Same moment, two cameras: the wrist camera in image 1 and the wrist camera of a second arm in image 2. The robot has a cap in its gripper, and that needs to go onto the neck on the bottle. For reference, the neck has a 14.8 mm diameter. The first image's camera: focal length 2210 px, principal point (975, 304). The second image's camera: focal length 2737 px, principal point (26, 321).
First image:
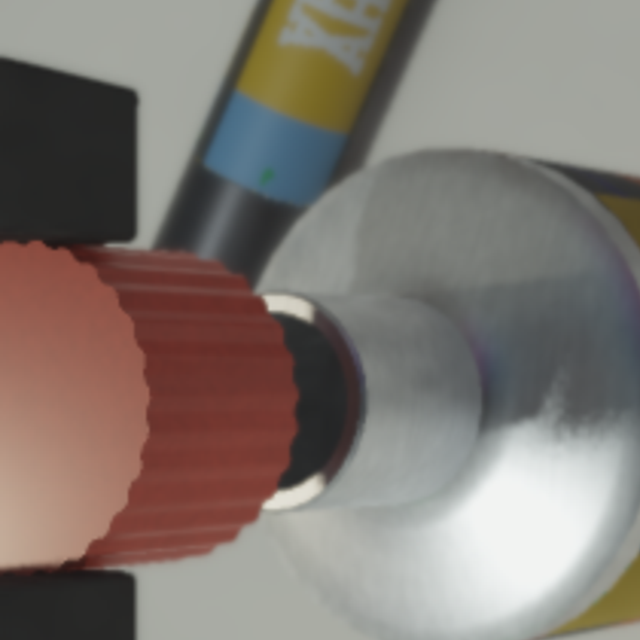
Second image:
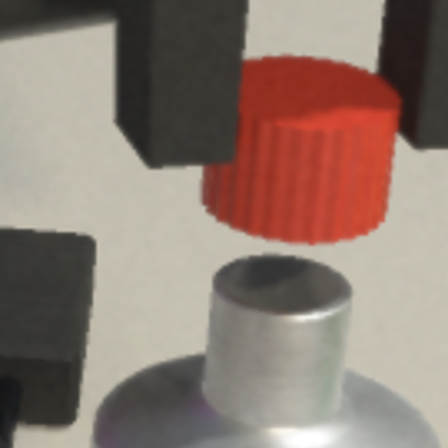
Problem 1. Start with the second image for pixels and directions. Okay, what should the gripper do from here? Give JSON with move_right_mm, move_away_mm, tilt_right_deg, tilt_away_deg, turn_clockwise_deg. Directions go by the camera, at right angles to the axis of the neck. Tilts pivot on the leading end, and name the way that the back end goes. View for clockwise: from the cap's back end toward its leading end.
{"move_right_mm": -0.2, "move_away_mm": -0.1, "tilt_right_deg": 0, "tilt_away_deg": 0, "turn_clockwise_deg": 0}
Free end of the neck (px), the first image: (272, 401)
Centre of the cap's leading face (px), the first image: (172, 406)
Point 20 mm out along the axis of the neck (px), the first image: (43, 404)
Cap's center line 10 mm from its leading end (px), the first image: (51, 407)
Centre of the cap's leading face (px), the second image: (293, 203)
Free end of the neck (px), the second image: (282, 284)
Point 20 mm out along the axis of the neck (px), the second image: (301, 109)
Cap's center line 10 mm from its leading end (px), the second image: (302, 114)
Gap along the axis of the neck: 9.4 mm
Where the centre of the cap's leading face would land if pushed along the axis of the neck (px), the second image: (284, 284)
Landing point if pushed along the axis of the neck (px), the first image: (272, 405)

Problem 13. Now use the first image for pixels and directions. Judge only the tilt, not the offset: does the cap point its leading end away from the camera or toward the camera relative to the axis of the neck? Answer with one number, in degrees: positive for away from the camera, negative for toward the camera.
0

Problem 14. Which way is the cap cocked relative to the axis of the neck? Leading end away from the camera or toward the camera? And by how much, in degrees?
0°
